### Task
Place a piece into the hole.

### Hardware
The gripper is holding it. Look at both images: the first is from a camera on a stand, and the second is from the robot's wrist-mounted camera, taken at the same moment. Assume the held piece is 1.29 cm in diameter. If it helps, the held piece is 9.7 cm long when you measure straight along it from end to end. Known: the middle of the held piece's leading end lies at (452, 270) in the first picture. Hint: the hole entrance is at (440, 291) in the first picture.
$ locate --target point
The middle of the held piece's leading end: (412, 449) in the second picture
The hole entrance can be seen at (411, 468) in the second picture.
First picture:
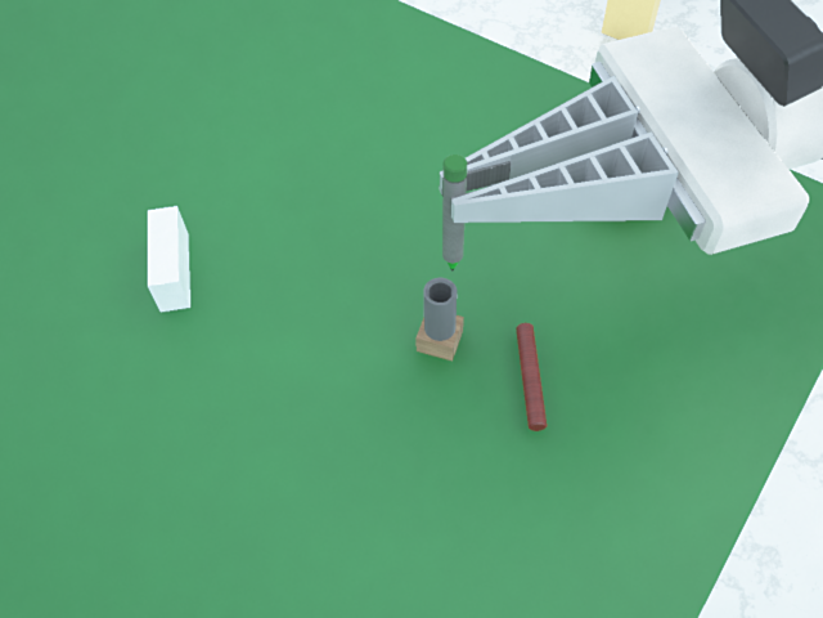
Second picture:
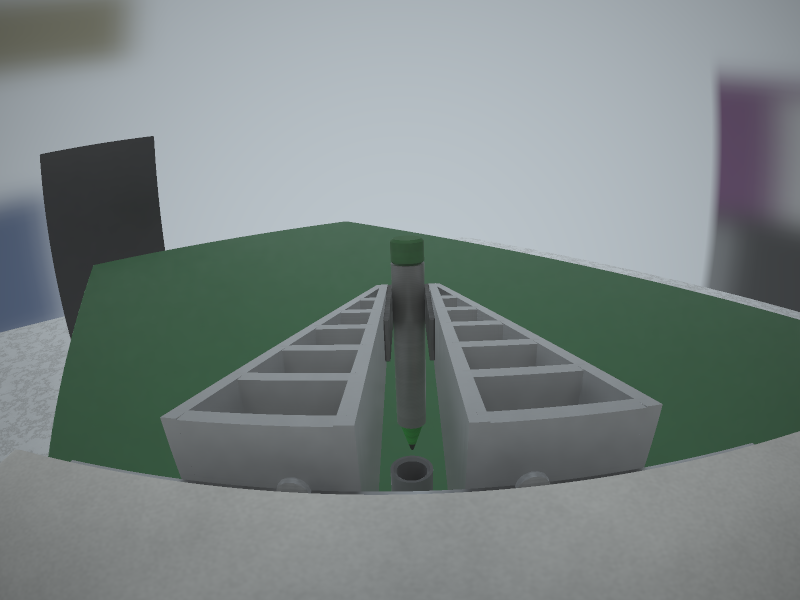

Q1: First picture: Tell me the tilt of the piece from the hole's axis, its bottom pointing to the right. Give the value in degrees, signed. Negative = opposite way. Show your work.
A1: Bottom at (452, 270)
50 mm back along its center line: (453, 219)
If it were straight, that would be at (453, 219)
The difference has a component of 0.0 px to the left
At about 1.75 px/mm, that's 0.0 / 1.75 = 0.0 mm
Its top leans asin(0.0 / 50) = 0° that way
Final answer: 0
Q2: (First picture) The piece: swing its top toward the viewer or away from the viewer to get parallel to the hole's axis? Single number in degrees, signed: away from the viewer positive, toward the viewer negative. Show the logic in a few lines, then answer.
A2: If it were straight, the piece would be seen about 36° from end-on
It's seen about 36° from end-on
Its top leans 36 - 36 = 0°
Final answer: 0
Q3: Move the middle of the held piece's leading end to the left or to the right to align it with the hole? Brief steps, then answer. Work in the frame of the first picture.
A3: Bottom at (452, 270), hole at (440, 291)
Gap along the axis ≈ 18.8 mm
Pushed straight in, it lands at (451, 287)
Its miss has a component of 11.5 px to the right
Scale that way ≈ 1.56 px/mm
Offset = 11.5 / 1.56 = 7.4 mm
Final answer: Left
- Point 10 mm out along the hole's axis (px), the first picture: (440, 282)
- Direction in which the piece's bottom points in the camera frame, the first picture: [0.02, 0.55, 0.84]
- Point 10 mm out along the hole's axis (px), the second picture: (411, 453)
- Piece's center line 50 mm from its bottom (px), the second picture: (409, 352)
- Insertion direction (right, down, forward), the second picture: [0.03, 0.95, 0.31]
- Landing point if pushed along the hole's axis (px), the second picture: (413, 478)
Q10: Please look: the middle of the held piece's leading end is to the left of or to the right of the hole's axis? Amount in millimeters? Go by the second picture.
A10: Right, 0.5 mm
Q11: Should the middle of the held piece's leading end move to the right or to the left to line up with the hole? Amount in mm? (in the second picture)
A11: Left, 0.5 mm
